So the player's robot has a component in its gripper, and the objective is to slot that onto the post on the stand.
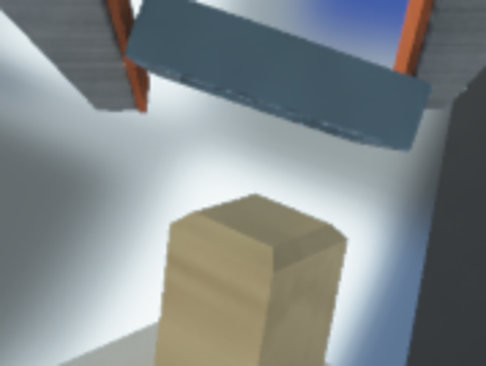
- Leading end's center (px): (261, 107)
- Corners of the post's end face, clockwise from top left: (192, 211), (255, 192), (331, 223), (272, 247)
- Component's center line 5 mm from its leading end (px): (274, 68)
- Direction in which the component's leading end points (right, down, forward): [-0.32, 0.95, 0.05]
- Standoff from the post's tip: 12.4 mm
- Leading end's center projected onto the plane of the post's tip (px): (247, 202)

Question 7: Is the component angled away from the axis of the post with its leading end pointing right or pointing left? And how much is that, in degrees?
Left, 10°

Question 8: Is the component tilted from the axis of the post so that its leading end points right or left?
Left

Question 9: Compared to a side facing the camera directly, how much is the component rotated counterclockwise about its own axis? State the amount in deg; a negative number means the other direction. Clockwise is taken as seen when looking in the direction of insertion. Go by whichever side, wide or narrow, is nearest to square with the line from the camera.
3

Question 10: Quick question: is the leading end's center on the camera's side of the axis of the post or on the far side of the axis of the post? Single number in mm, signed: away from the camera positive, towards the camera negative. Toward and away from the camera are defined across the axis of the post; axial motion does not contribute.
4.4

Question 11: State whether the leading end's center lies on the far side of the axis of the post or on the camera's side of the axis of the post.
Far side

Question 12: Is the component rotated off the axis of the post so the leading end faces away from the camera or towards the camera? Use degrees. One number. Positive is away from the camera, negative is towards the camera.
-15
